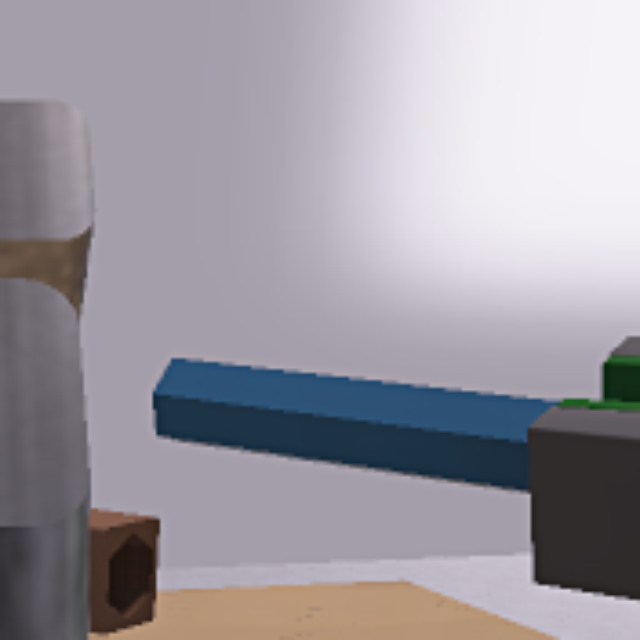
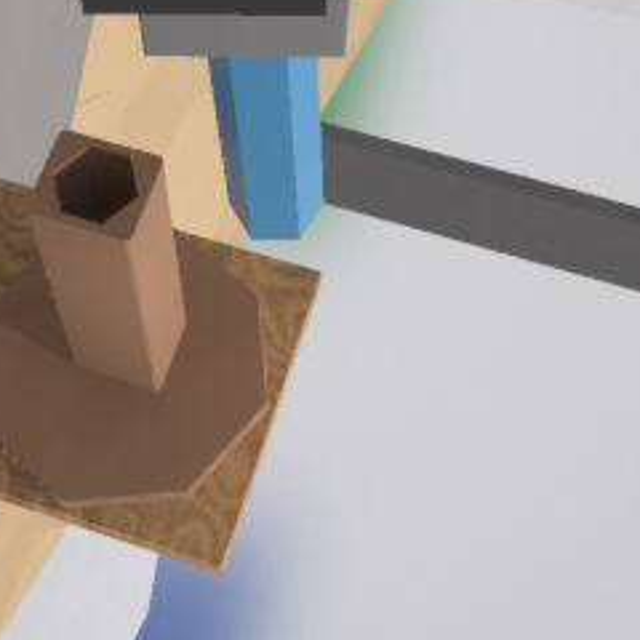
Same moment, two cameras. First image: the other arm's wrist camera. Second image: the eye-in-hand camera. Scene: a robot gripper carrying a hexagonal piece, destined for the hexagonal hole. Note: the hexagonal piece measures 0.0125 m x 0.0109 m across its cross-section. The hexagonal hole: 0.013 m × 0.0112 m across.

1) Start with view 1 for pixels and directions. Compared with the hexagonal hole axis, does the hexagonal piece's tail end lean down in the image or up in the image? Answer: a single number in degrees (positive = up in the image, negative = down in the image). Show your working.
Tip at (175, 400)
30 mm back along its center line: (376, 426)
If it were straight, that would be at (376, 417)
The difference has a component of 9.3 px down in the image
At about 7.93 px/mm, that's 9.3 / 7.93 = 1.2 mm
Its tail end leans asin(1.2 / 30) = 2° that way, so its tip points up in the image
So: -2
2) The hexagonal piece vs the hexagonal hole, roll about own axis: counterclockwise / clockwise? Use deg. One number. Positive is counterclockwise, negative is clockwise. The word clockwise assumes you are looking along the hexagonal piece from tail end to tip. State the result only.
17
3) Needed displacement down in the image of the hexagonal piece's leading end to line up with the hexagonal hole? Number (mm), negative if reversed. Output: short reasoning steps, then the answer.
Tip at (175, 400), hexagonal hole at (130, 575)
Gap along the axis ≈ 6.8 mm
Pushed straight in, it lands at (134, 396)
Its miss has a component of 178.0 px up in the image
Scale that way ≈ 6.99 px/mm
Offset = 178.0 / 6.99 = 25.5 mm
So: 25.5
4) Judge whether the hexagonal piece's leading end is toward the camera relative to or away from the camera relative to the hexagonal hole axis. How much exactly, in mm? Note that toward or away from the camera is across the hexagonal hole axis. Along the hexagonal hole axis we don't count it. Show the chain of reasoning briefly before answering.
View 1: tip at (175, 400), hexagonal hole at (130, 575)
View 2: tip at (276, 203), hexagonal hole at (94, 184)
Let g be the gap along the axis, d the offset away from view 1's camera, and s the offset downward in view 1
s ≈ -25.5 mm
In view 1 it looks 1.8 mm out along the axis: 0.84 g + 0.54 d + 0.03 s = 1.8
In view 2 it looks -7.8 mm out along the axis: 0.49 g - 0.64 d + 0.59 s = -7.8
Solving: g = 6.9 mm, d = -6.0 mm
So: 6.0 mm toward
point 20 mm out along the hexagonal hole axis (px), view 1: (251, 595)
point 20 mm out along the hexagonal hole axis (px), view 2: (78, 108)
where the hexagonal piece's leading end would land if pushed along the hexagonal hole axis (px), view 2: (276, 226)
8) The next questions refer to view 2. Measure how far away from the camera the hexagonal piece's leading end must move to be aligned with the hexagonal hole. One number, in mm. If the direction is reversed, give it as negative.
10.1
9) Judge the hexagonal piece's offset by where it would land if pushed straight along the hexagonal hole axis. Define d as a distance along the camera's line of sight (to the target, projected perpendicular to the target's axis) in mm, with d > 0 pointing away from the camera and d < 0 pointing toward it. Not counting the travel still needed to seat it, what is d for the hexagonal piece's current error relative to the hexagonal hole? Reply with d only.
-10.1
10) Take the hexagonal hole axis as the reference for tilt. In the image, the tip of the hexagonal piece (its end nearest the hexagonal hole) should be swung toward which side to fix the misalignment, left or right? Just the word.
left
